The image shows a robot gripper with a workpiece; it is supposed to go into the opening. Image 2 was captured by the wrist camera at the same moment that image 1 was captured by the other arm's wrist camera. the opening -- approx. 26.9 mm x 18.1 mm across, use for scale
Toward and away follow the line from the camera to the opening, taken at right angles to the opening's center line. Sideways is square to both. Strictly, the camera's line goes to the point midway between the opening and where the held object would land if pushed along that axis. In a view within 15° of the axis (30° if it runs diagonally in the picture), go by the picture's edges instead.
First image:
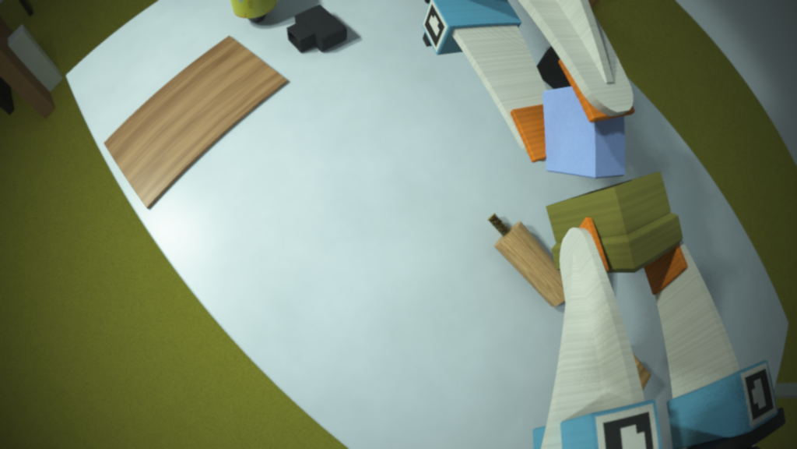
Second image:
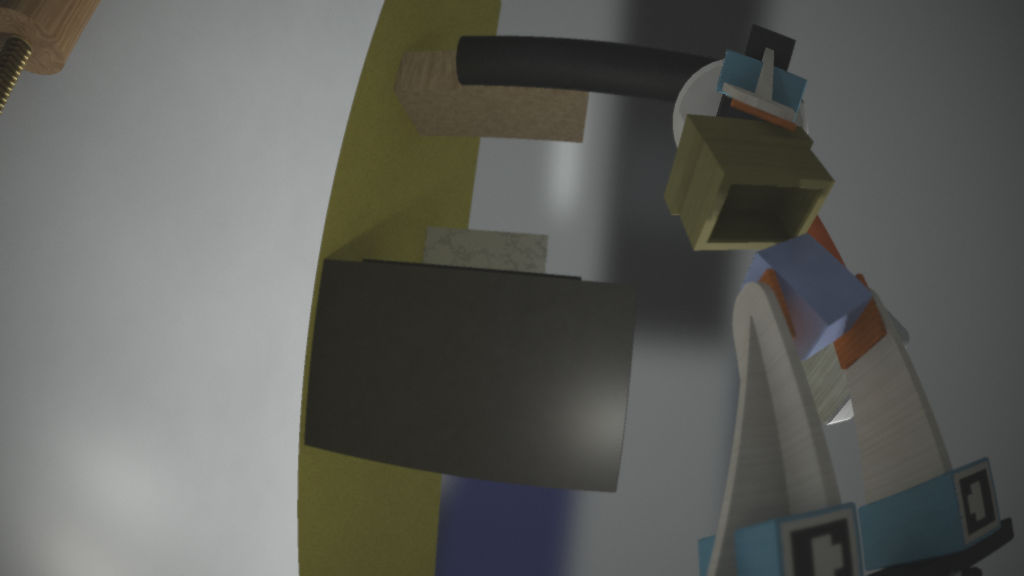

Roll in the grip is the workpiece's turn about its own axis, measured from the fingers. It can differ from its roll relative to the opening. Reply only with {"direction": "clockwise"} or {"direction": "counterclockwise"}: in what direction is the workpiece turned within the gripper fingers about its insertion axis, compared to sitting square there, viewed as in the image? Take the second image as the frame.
{"direction": "counterclockwise"}
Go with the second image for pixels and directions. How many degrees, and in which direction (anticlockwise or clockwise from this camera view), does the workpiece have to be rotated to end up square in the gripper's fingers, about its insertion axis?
2°, clockwise
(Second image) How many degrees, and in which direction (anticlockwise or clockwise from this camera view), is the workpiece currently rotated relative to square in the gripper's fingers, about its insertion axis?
2°, anticlockwise
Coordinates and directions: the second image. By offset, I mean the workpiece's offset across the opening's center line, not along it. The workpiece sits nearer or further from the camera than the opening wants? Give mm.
Further, 9.9 mm.
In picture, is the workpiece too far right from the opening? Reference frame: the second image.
No
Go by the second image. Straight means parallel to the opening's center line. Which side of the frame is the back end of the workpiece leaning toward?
Right
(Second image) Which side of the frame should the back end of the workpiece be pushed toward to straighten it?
Left
